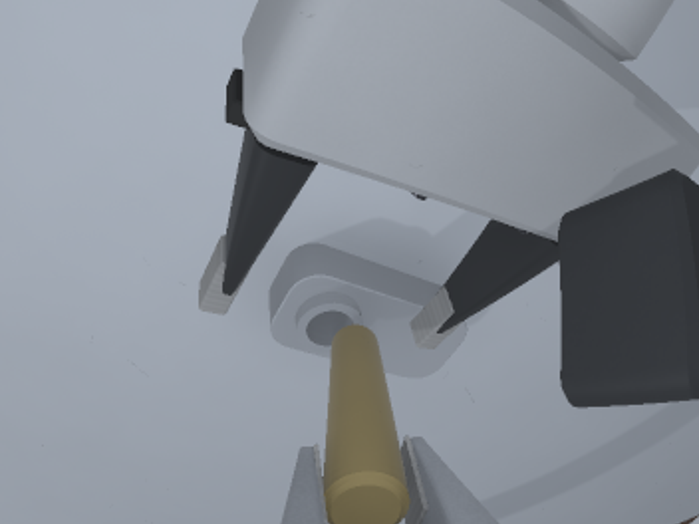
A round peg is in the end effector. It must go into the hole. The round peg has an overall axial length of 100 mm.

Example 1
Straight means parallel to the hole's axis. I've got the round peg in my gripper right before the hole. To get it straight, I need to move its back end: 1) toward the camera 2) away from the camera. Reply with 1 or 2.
2
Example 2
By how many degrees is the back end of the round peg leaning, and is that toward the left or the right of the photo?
3°, toward the left.
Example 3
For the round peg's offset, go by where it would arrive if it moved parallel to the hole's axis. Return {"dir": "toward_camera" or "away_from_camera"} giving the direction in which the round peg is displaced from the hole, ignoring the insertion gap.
{"dir": "away_from_camera"}
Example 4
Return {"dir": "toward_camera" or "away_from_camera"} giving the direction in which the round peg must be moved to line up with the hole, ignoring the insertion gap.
{"dir": "toward_camera"}
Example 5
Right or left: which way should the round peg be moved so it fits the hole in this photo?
left
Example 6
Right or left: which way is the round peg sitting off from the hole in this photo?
right
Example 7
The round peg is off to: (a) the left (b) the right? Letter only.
b
